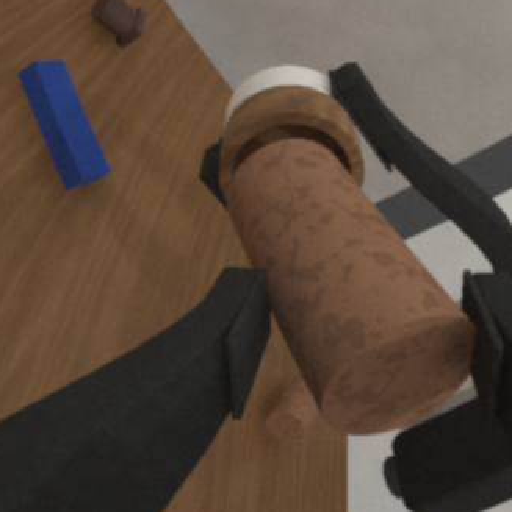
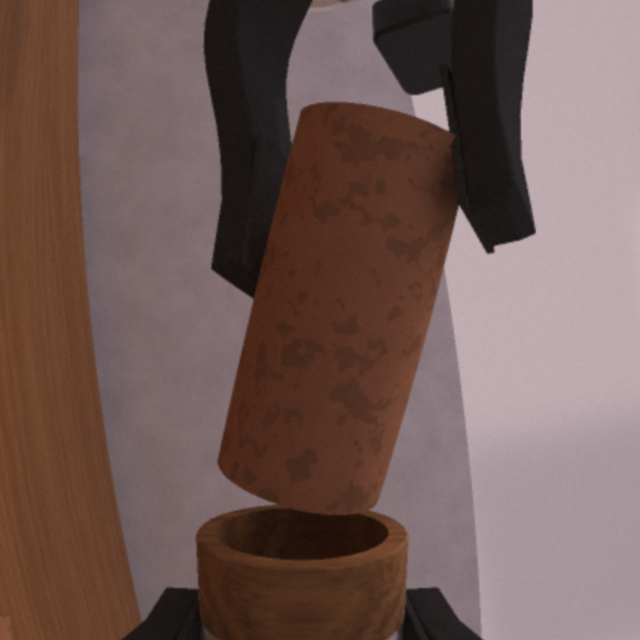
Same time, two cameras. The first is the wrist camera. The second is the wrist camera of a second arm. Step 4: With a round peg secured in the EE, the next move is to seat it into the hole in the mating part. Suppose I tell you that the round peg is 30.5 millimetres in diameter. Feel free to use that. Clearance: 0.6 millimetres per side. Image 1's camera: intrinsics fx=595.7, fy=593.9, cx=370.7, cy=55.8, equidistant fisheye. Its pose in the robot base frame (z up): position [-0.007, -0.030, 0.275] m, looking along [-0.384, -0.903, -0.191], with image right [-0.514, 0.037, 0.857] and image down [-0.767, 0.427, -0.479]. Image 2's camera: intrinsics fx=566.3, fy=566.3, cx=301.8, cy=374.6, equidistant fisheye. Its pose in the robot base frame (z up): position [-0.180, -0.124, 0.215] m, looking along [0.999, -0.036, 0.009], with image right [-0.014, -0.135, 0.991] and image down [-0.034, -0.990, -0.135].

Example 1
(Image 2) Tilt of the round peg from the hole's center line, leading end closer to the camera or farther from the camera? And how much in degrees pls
9 degrees farther
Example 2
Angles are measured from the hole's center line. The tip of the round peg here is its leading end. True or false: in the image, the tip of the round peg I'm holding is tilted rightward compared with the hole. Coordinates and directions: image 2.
False
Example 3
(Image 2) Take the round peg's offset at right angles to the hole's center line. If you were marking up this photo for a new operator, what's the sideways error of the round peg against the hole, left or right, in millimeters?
Left, 0.6 mm
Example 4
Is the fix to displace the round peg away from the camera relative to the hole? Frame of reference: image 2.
No
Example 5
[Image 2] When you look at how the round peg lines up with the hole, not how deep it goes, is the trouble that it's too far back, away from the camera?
Yes
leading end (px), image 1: (286, 193)
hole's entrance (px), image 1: (291, 176)
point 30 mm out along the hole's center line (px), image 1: (297, 248)
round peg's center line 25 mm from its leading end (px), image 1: (322, 253)
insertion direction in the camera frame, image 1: [-0.15, -0.36, 0.92]
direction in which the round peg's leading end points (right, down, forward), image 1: [-0.42, -0.33, 0.84]
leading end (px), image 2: (298, 476)
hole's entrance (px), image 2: (302, 530)
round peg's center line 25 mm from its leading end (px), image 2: (332, 345)
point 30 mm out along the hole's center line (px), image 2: (302, 366)
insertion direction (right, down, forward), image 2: [0.00, 1.00, 0.03]
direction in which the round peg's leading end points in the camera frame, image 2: [-0.24, 0.96, 0.18]
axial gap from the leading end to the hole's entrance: 9.8 mm
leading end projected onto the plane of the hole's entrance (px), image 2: (298, 526)
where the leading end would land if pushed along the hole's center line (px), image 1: (285, 172)
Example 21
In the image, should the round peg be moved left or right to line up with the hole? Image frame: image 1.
Right
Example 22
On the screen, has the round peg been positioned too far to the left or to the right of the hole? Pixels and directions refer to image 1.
It has been positioned too far to the left.
